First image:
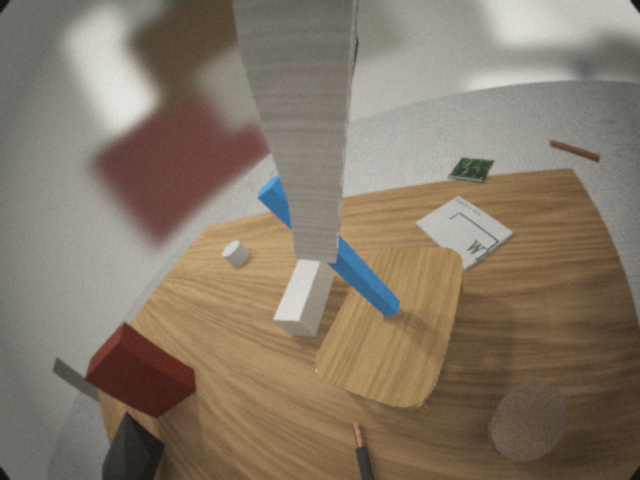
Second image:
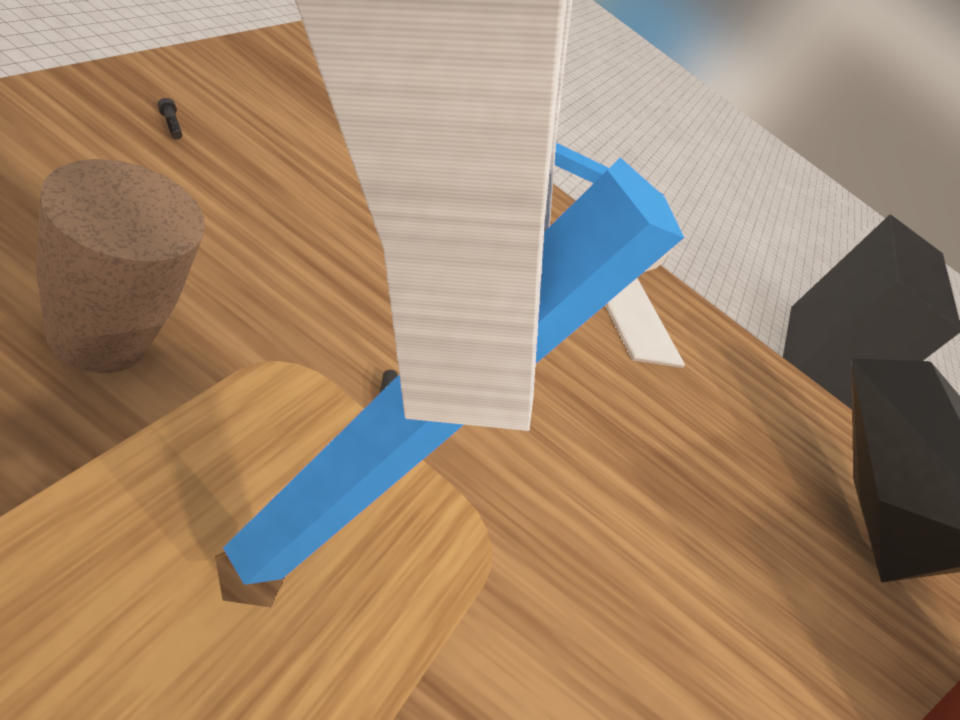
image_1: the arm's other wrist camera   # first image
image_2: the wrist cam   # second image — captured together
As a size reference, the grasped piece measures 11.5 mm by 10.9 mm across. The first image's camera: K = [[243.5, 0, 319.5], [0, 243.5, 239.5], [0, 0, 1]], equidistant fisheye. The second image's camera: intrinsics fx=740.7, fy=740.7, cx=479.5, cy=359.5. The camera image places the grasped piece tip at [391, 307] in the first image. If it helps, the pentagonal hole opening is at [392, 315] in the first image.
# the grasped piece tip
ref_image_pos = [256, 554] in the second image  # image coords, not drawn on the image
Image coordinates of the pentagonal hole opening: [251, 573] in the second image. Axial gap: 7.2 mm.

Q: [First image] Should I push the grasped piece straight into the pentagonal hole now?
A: Not yet. Tilt the grasped piece's upper end 11° to the right, pivoting on its leading end. Twist it 22° clockwise, as seen from its upper end. Shift the grasped piece 1 mm to the left. Then guide it straight in.
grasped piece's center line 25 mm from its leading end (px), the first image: [368, 284]
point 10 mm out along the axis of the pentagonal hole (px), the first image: [388, 305]
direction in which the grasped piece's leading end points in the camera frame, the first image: [0.63, 0.61, 0.48]
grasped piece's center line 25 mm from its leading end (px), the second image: [332, 484]
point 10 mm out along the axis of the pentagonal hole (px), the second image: [267, 546]
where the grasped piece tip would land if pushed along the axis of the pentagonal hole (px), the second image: [245, 573]
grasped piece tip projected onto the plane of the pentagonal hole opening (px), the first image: [394, 314]
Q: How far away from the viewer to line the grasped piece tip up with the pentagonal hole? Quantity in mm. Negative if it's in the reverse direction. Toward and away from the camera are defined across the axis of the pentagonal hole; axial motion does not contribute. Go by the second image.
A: 1
